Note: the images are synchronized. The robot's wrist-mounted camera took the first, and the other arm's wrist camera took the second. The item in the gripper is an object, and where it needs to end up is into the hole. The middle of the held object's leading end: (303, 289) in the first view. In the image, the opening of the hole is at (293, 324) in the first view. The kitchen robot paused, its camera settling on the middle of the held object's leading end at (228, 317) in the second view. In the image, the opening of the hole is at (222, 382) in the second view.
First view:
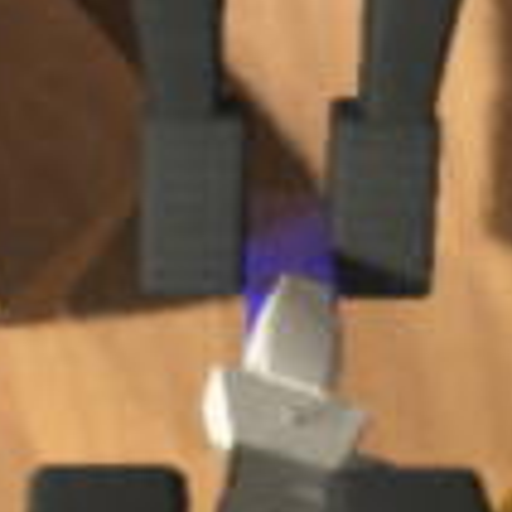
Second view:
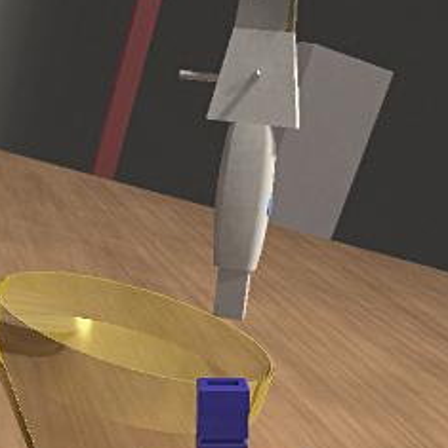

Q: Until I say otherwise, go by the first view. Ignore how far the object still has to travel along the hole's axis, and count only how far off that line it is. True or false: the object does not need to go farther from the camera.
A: False
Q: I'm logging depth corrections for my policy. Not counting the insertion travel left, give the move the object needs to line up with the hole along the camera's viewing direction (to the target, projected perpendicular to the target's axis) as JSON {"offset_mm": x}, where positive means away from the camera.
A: {"offset_mm": 7.1}
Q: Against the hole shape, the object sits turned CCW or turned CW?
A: CW
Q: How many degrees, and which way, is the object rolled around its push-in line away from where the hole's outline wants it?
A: 14.8° clockwise.
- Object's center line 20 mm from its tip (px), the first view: (290, 388)
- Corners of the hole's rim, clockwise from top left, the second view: (206, 379), (237, 379), (238, 385), (207, 385)
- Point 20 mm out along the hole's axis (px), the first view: (305, 421)
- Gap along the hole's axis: 11.1 mm
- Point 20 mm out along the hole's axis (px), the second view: (226, 239)
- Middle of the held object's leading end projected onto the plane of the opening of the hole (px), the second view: (226, 399)
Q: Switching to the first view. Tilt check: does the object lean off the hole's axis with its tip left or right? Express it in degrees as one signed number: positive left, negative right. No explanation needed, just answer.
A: -5.3
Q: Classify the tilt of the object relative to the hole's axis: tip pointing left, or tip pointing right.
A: Right
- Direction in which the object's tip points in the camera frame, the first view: [0.11, -0.37, 0.92]
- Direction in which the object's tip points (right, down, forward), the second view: [-0.10, 0.93, 0.35]
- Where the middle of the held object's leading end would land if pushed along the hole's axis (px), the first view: (297, 242)
